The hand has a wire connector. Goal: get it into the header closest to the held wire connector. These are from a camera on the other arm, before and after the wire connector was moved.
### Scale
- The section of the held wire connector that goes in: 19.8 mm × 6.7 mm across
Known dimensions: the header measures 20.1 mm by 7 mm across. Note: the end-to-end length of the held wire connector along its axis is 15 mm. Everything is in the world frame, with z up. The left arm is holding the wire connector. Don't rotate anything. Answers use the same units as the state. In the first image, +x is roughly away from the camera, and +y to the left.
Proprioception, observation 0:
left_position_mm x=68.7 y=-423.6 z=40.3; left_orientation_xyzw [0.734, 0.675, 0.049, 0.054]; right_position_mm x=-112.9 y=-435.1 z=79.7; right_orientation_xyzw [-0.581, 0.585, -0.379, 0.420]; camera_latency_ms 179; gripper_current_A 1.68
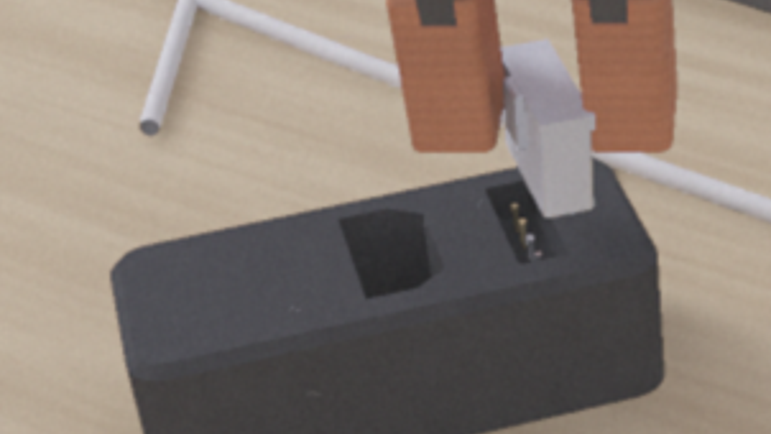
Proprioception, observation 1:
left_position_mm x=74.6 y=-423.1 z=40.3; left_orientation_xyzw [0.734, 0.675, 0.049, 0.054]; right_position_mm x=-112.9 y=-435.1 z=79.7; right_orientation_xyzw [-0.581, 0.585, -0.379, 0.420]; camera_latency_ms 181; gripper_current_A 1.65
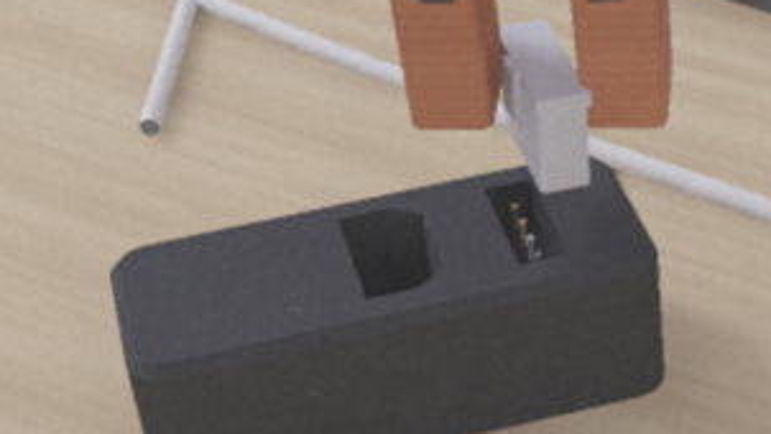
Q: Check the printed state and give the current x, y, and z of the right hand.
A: x=-112.9 y=-435.1 z=79.7
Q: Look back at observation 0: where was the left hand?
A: x=68.7 y=-423.6 z=40.3
